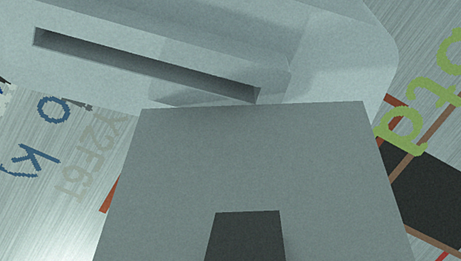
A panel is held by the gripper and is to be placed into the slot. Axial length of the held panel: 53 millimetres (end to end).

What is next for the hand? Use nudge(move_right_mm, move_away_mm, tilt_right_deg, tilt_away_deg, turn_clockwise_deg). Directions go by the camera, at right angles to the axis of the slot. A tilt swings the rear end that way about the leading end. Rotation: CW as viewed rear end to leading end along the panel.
nudge(-25.7, -7.9, 2, -5, 20)
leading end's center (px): [252, 111]
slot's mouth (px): [150, 67]
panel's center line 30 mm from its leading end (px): [252, 190]
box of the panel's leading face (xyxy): [141, 100, 362, 123]
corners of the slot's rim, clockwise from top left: [35, 27], [261, 88], [255, 104], [32, 45]
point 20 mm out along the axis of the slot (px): [139, 104]
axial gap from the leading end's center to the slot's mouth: 3 mm
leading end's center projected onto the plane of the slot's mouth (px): [251, 105]
